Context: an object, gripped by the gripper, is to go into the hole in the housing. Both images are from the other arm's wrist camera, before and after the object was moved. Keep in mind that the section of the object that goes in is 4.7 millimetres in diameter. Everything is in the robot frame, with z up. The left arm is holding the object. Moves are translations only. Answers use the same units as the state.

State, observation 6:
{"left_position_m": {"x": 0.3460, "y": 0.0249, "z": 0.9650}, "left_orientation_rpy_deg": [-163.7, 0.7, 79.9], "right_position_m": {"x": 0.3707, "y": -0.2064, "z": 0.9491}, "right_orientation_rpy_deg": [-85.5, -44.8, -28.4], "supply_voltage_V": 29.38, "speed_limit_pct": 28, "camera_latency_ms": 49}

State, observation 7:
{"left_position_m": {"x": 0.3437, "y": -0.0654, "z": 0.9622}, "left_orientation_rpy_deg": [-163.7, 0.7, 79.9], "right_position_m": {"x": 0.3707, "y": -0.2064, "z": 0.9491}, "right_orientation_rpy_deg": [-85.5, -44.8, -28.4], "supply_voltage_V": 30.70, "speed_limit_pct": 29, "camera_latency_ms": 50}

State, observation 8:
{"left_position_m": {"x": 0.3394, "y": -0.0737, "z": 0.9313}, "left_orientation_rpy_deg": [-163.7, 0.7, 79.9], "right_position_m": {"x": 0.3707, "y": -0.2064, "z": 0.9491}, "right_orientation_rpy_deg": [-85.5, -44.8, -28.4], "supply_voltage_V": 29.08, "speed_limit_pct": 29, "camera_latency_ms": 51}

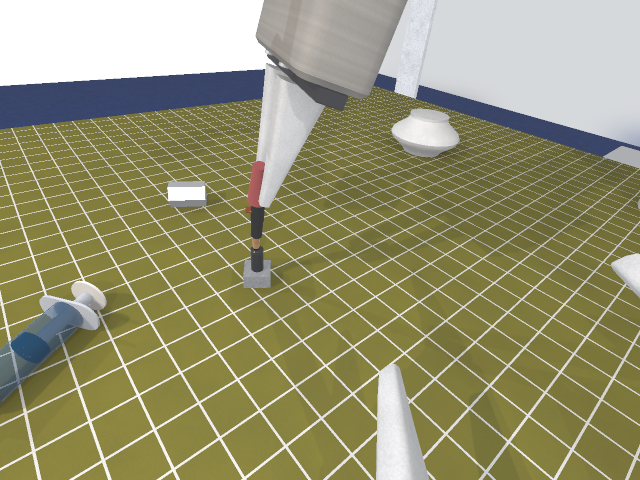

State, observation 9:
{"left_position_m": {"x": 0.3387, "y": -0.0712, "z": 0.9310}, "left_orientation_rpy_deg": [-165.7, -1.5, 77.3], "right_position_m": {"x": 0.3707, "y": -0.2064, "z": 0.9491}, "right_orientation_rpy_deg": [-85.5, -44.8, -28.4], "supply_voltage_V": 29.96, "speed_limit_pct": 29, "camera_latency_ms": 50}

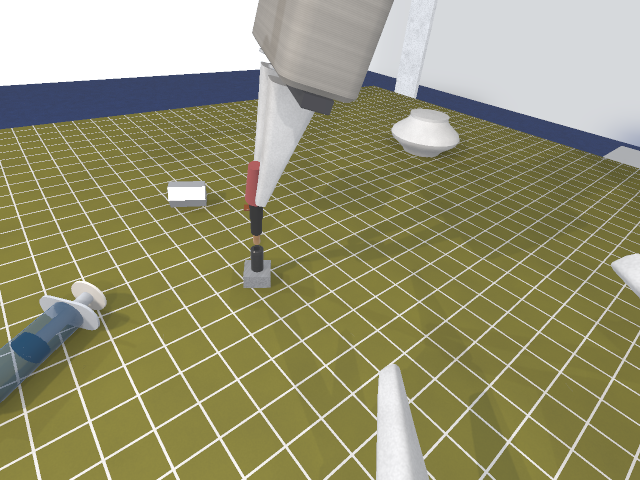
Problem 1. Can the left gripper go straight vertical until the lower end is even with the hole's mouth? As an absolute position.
{"x": 0.3387, "y": -0.0712, "z": 0.9266}

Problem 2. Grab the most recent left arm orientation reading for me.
[-165.7, -1.5, 77.3]

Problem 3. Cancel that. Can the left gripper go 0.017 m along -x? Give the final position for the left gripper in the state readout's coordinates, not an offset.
{"x": 0.3217, "y": -0.0712, "z": 0.9310}
